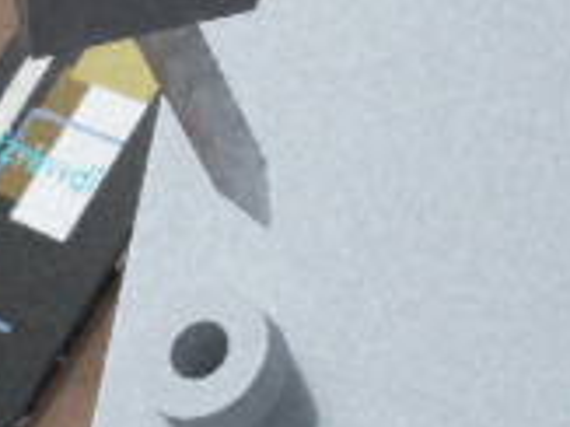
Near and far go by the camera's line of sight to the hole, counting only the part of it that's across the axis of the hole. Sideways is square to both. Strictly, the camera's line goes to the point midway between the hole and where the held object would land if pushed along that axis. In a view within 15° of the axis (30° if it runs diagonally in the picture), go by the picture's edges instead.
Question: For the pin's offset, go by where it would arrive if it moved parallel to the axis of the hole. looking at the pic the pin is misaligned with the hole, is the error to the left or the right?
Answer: to the right
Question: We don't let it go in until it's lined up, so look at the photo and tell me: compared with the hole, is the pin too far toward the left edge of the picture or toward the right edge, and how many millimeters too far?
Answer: Toward the right edge, 11.8 mm
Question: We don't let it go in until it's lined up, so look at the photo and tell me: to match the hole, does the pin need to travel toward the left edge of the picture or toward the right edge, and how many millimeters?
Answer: Toward the left edge, 11.8 mm
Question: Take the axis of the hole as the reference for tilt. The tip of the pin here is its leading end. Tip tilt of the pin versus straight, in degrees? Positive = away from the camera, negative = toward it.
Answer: -4°
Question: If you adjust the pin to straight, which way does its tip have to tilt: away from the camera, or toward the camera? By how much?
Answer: Away from the camera, 4 degrees
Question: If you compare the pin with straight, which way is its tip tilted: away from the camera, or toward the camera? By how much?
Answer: Toward the camera, 4 degrees
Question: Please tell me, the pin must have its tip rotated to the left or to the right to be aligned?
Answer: To the right.
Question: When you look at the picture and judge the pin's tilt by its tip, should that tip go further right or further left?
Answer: The tip should go further right.
